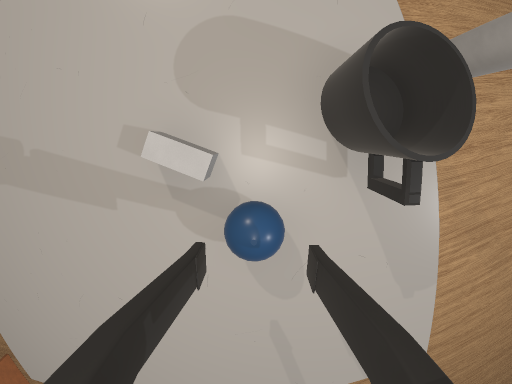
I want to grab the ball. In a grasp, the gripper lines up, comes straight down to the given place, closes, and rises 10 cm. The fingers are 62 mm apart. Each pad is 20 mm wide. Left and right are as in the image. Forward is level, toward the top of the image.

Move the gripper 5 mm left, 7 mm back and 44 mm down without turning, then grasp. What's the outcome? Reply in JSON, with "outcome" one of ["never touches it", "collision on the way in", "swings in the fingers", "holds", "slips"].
{"outcome": "holds"}

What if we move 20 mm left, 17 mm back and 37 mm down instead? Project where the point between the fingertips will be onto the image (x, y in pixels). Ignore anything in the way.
(231, 258)

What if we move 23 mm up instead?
(256, 277)

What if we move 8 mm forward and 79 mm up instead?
(254, 338)

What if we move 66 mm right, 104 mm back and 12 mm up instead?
(340, 379)

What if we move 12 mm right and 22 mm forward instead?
(278, 225)

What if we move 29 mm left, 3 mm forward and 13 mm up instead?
(204, 263)

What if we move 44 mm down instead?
(257, 234)

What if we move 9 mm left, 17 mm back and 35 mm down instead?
(245, 259)
